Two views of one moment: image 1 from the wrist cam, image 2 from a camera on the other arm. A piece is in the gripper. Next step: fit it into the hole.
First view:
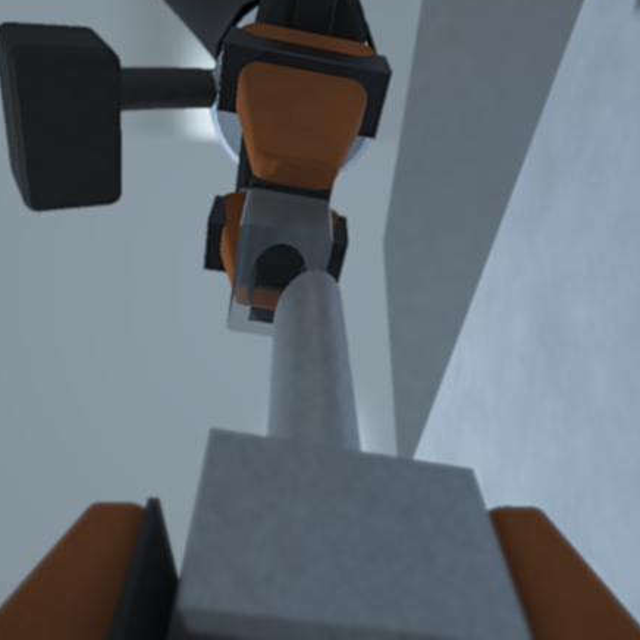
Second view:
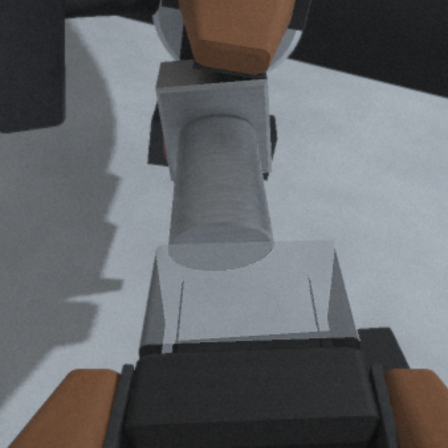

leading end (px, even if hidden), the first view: (307, 315)
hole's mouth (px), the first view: (277, 286)
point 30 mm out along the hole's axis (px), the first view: (267, 392)
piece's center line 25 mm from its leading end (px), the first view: (310, 418)
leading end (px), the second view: (221, 249)
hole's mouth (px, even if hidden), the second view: (246, 287)
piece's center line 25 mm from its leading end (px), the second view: (218, 171)
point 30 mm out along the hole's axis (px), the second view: (241, 173)
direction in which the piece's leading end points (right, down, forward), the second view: [0.08, 0.51, -0.85]
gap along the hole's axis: 14.1 mm
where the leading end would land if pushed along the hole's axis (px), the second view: (220, 312)
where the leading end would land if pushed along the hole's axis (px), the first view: (307, 273)
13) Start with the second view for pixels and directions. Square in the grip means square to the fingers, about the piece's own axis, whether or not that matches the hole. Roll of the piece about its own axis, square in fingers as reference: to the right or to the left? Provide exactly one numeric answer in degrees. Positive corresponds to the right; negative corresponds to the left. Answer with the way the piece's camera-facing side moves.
-14
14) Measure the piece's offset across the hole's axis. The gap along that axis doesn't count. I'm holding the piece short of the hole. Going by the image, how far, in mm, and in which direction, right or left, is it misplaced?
3.9 mm, left
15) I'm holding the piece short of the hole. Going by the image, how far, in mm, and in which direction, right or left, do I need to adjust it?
3.9 mm, right
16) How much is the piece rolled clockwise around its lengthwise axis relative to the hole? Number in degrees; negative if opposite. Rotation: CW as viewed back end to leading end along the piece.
3
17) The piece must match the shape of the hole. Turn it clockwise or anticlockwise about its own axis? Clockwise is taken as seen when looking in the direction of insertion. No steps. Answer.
anticlockwise
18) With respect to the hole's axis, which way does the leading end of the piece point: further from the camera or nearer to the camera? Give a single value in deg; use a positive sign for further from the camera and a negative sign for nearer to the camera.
-1
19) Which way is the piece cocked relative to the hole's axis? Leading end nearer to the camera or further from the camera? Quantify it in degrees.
1° nearer
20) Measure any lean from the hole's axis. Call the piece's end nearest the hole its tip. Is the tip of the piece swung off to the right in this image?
Yes.
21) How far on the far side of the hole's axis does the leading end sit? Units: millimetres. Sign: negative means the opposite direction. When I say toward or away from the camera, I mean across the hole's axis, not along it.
5.4
